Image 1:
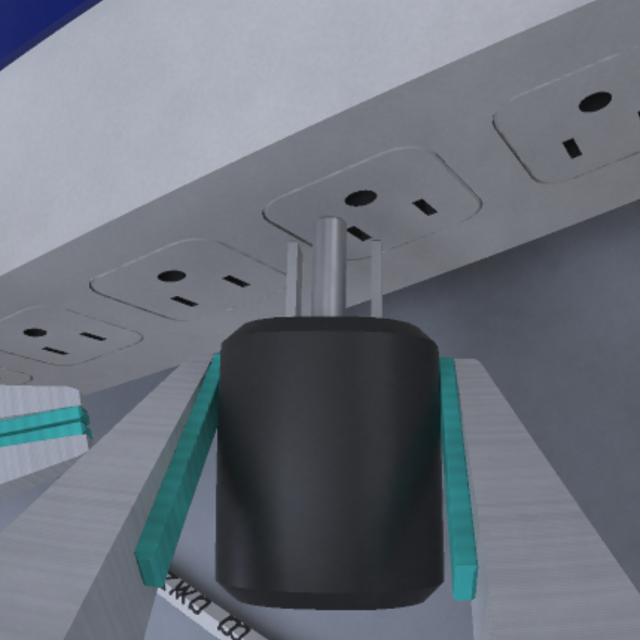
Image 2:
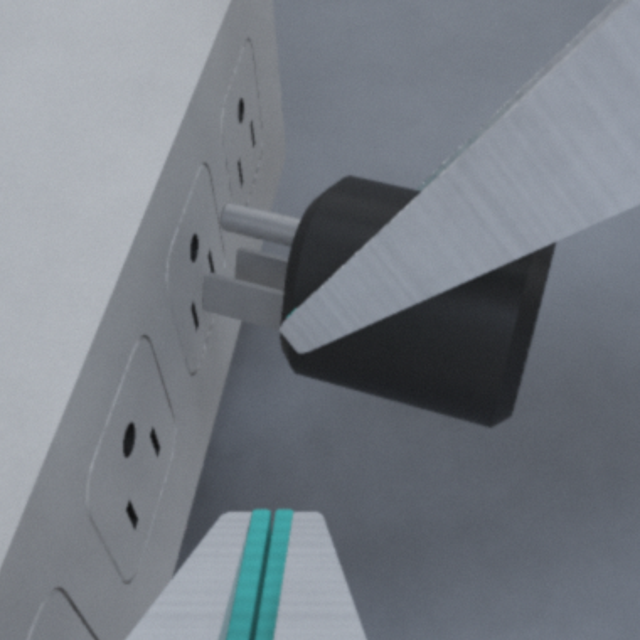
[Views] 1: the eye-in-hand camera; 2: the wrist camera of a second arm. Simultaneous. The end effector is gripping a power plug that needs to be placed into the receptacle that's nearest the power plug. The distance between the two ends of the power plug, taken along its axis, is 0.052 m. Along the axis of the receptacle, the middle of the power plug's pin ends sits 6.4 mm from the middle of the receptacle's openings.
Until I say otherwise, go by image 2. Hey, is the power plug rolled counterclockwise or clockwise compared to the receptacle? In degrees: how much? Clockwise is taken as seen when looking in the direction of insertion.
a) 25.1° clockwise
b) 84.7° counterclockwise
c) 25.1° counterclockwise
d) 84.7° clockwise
a
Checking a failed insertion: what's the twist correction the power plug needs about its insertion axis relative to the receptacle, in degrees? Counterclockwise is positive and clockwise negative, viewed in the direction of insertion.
25.1°
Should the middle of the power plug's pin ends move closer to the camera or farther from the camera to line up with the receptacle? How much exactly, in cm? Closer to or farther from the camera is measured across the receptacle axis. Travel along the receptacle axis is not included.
farther, 1.0 cm
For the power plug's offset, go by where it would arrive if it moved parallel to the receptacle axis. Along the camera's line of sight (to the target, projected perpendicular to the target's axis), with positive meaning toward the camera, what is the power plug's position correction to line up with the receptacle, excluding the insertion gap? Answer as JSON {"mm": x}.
{"mm": -10}
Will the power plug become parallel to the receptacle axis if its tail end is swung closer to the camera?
no
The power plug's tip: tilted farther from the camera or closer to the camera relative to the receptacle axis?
farther
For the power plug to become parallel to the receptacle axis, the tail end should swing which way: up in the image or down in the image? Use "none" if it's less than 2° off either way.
up
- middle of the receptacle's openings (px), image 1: (377, 210)
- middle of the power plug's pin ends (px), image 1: (333, 234)
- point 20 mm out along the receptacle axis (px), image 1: (402, 326)
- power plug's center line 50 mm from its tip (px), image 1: (332, 579)
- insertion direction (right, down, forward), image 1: [-0.20, -0.86, 0.47]
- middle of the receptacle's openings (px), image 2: (199, 270)
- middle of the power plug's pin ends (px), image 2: (222, 249)
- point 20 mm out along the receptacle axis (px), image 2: (309, 280)
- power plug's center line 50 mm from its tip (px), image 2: (519, 322)
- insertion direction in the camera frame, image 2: [-0.99, -0.09, 0.08]
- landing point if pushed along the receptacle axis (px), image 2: (185, 245)
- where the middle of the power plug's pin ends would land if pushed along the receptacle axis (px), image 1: (326, 197)
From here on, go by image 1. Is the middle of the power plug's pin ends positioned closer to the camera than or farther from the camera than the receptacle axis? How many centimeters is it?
closer, 0.8 cm
